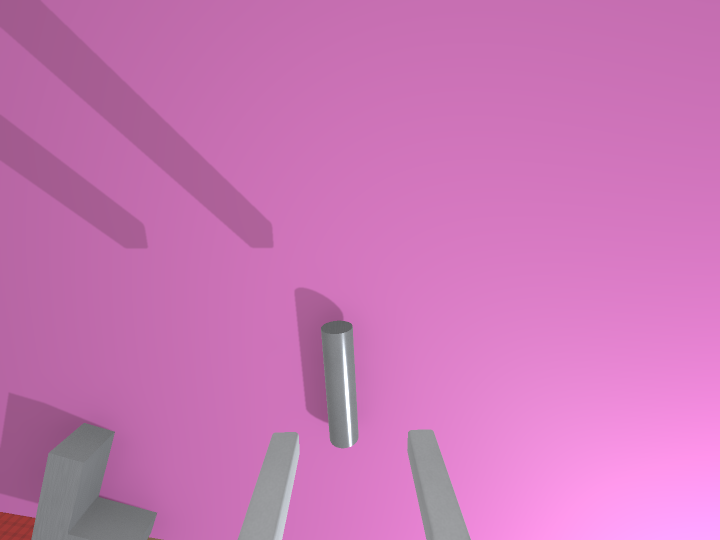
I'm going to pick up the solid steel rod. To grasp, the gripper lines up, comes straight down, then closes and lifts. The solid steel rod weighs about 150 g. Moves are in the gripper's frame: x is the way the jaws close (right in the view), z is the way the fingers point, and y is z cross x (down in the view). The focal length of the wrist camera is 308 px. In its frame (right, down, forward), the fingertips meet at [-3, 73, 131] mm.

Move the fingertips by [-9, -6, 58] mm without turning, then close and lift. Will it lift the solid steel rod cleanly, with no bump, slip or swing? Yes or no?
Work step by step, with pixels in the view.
Open fingertips: [299, 359] and [375, 358]
Their height above the table: 6 mm
Way in: clear.
The fingers overlap it by 12 mm from their tips.
Width at the pads: 18 mm
Once gripped, the pads press on it head-on.
Weight: about 150 g
Center of mass: [340, 384], 16 mm horizontally from the middle of where it's gripped
The pads can hold that.
Answer: Yes
